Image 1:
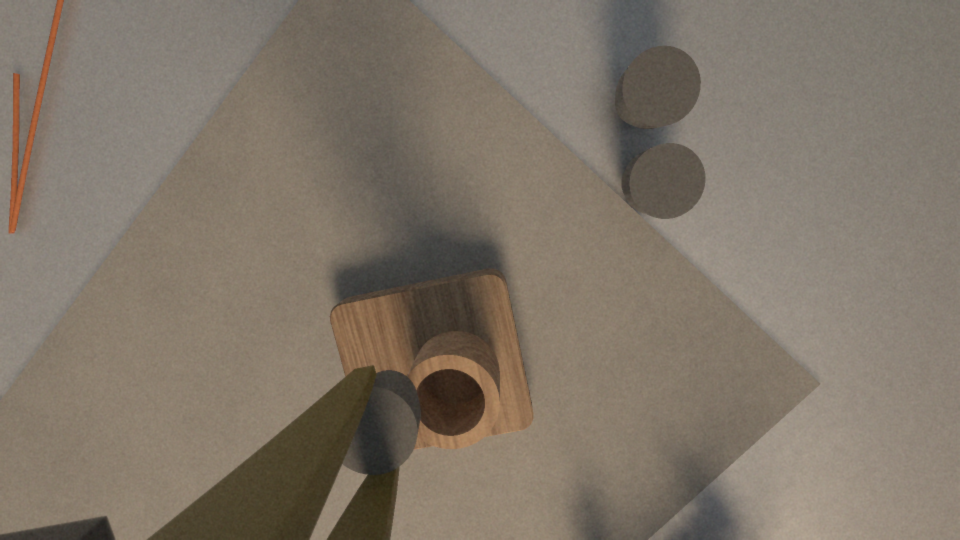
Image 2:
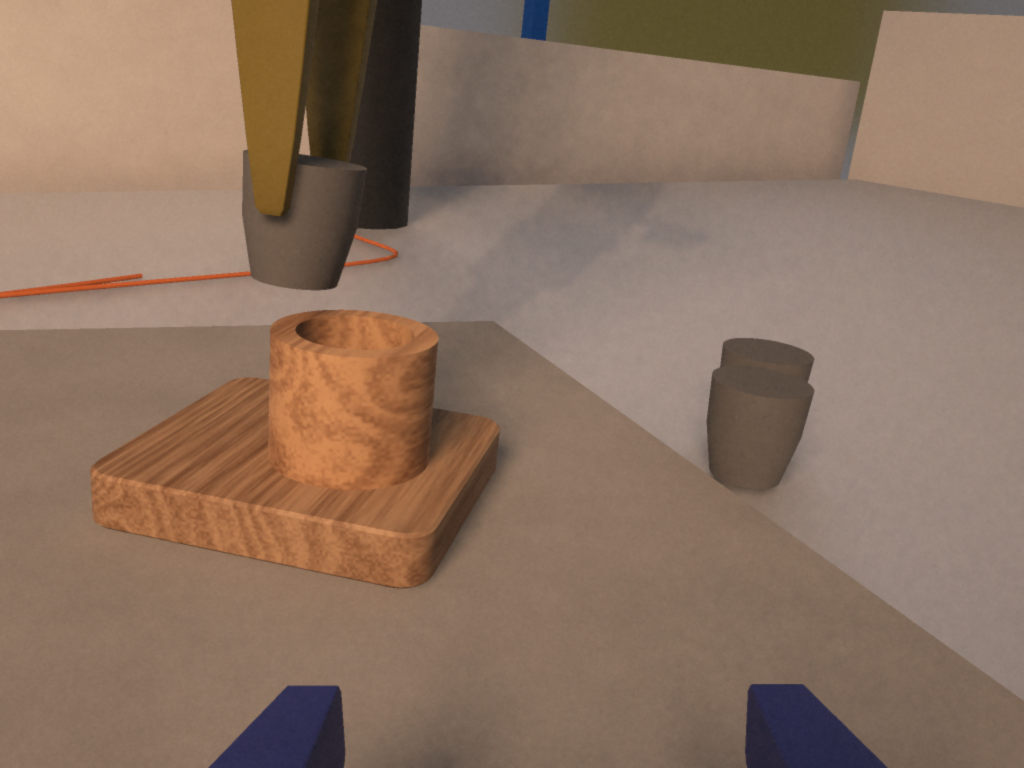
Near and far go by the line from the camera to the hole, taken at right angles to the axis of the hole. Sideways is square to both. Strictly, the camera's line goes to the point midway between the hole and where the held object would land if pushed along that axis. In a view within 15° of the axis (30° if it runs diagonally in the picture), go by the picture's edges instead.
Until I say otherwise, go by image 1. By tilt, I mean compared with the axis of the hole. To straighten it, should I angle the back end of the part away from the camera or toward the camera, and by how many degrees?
Away from the camera, 4.2 degrees
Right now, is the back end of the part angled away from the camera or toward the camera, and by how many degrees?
Toward the camera, 4.2 degrees
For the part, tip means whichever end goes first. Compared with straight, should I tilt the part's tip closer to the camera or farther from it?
Closer to the camera.
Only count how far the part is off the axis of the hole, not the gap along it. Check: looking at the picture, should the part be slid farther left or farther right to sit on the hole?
Farther right
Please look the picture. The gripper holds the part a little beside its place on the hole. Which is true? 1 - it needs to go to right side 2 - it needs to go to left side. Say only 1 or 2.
1
